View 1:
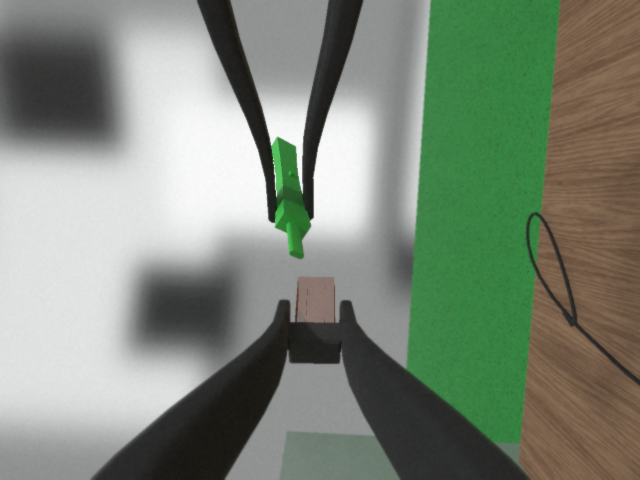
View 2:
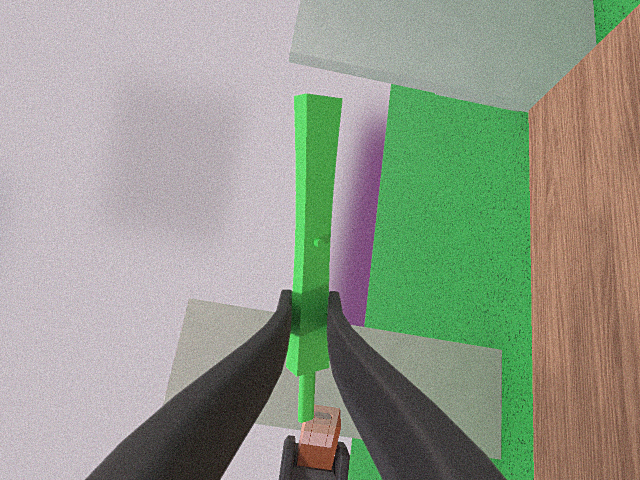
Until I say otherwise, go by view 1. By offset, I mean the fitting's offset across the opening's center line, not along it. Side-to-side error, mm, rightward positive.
-7 mm

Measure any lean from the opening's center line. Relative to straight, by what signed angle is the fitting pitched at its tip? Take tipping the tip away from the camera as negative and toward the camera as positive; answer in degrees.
+9°

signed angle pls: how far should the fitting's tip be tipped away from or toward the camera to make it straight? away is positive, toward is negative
+9°

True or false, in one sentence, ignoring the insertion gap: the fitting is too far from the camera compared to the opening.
False, it is not too far from the camera.

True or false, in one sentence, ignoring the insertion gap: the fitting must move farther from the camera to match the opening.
True, it must move farther from the camera.

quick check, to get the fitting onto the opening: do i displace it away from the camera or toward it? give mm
away from the camera, 8 mm

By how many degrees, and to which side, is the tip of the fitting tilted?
7° to the right
